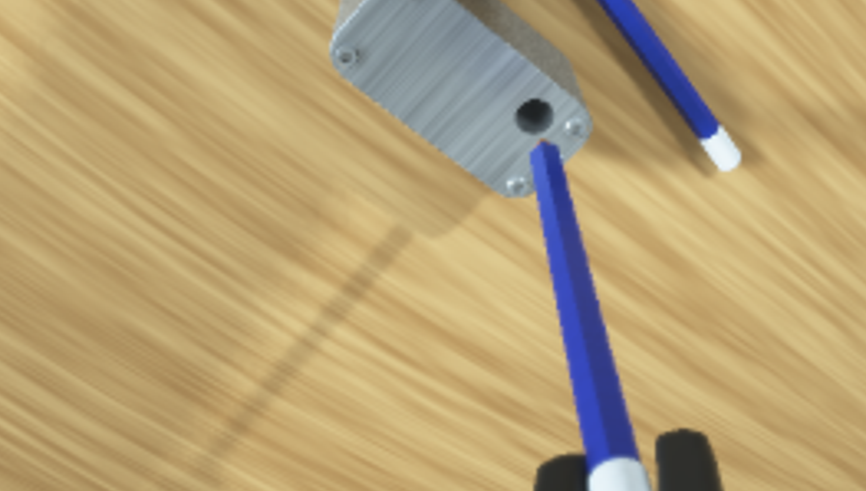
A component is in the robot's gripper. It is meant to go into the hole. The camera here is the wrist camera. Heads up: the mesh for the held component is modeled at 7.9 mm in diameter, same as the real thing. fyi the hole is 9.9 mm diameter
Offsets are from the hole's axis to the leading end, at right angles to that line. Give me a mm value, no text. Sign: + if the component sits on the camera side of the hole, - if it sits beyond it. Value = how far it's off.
-2.7
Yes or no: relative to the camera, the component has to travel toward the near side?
Yes
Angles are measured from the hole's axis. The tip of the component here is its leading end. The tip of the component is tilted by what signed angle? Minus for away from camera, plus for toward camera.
-7°
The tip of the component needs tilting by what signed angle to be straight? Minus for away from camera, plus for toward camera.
+7°
